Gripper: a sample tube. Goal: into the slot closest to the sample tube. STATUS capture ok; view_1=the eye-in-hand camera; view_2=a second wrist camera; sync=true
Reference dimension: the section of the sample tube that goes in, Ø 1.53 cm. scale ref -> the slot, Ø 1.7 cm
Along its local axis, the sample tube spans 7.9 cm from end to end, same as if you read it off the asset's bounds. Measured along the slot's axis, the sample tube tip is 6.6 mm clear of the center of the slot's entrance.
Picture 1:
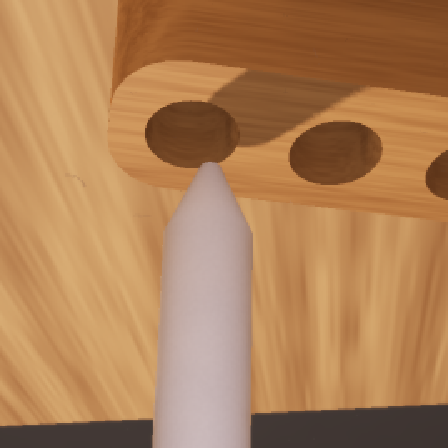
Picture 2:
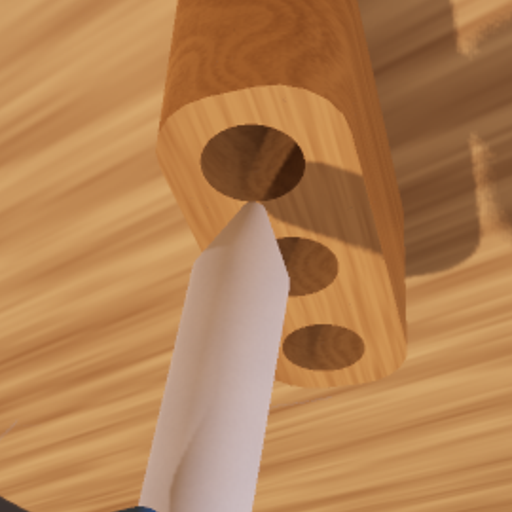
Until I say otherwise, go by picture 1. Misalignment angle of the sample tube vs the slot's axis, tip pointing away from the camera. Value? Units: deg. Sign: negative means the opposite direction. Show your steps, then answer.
Tip at [210, 168]
30 mm back along its center line: [205, 323]
If it were straight, that would be at [208, 315]
The difference has a component of 9.3 px away from the camera
At about 3.19 px/mm, that's 9.3 / 3.19 = 2.9 mm
Its tail end leans asin(2.9 / 30) = 6° that way, so its tip points toward the camera
So: -6
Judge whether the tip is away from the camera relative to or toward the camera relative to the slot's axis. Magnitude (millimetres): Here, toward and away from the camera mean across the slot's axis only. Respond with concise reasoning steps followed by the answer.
Picture 1: tip at [210, 168], slot at [192, 136]
Picture 2: tip at [254, 210], slot at [252, 164]
Let g be the gap along the axis, d the offset away from picture 1's camera, and s the offset to the right in picture 1
s ≈ 3.3 mm
In picture 1 it looks 5.3 mm out along the axis: 0.73 g + 0.68 d - 0.01 s = 5.3
In picture 2 it looks 0.8 mm across the axis (right is positive): -0.88 d + 0.47 s = 0.8
Solving: g = 6.5 mm, d = 0.9 mm
So: Away, 0.9 mm
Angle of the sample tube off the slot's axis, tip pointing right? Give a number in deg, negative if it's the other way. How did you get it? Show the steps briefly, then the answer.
Tip at [210, 168]
30 mm back along its center line: [205, 323]
If it were straight, that would be at [208, 315]
The difference has a component of 2.9 px left
At about 6.18 px/mm, that's 2.9 / 6.18 = 0.5 mm
Its tail end leans asin(0.5 / 30) = 1° that way, so its tip points right
So: 1
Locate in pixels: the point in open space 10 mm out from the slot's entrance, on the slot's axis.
[191, 180]
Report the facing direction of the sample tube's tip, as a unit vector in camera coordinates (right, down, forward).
[0.03, -0.94, 0.34]
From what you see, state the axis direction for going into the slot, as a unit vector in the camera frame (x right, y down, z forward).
[0.02, -0.90, 0.43]
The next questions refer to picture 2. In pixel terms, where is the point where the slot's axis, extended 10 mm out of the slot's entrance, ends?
[248, 211]
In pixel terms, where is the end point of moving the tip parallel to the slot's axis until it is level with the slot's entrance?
[256, 180]
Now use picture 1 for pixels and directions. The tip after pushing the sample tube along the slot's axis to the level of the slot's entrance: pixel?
[210, 139]
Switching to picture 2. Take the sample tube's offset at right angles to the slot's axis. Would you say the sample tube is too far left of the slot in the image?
No
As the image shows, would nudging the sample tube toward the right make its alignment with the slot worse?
Yes
